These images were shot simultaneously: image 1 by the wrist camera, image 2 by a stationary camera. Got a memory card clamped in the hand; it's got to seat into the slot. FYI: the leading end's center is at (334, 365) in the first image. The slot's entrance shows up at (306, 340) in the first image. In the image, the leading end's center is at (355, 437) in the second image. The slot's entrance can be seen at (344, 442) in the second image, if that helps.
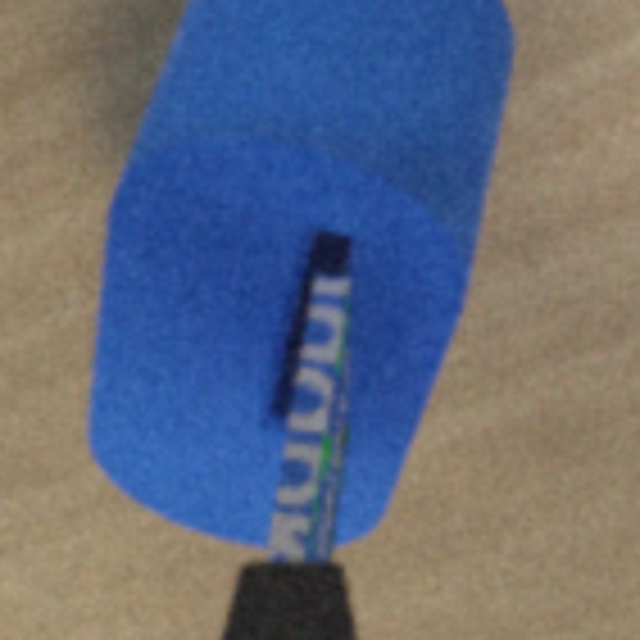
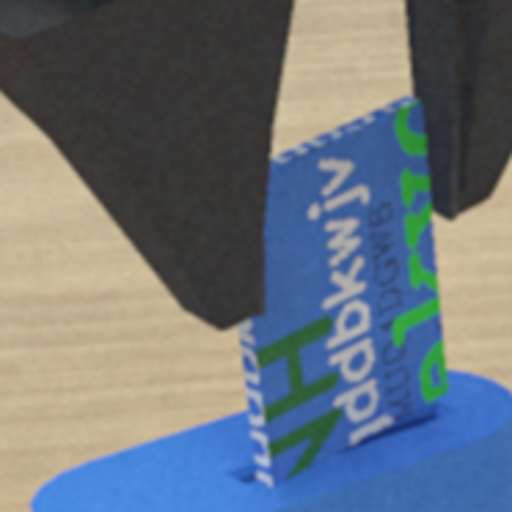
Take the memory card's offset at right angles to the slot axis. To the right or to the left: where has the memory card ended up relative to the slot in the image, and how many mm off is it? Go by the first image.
To the right, 2.3 mm
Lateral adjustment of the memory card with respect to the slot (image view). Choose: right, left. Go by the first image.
Left
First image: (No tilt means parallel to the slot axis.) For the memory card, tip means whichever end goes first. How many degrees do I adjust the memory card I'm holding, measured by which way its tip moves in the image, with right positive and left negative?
5°
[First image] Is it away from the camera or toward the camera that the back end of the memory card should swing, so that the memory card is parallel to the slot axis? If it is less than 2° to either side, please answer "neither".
Toward
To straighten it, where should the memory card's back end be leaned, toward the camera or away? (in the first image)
It should be leaned toward the camera.
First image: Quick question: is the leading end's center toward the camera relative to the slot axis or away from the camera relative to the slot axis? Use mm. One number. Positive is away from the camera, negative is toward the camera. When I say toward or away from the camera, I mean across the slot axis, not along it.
0.1
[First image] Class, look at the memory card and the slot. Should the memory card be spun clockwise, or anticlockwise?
clockwise
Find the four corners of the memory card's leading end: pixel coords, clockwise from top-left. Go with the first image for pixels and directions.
(316, 272), (350, 277), (349, 444), (321, 440)
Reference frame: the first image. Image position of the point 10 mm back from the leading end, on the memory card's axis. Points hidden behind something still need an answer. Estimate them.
(311, 505)
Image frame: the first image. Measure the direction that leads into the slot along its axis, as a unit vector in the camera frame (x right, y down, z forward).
[0.21, -0.70, 0.68]
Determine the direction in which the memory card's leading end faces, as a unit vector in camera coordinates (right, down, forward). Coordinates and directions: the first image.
[0.14, -0.77, 0.62]
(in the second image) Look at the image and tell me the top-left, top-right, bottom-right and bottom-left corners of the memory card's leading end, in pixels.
(258, 482), (434, 387), (448, 393), (272, 488)
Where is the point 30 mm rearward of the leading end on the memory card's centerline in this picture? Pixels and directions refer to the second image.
(324, 158)
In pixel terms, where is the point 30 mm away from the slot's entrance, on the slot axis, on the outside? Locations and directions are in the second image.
(317, 153)
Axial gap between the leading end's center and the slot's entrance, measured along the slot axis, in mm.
1.2 mm
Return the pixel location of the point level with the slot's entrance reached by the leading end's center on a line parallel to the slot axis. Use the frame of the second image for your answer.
(356, 448)
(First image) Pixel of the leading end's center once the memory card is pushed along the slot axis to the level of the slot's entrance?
(338, 350)
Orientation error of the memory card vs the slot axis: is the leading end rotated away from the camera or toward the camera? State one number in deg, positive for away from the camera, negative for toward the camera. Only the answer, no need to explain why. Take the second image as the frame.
6
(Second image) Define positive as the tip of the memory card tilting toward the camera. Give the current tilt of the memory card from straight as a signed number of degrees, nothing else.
-6
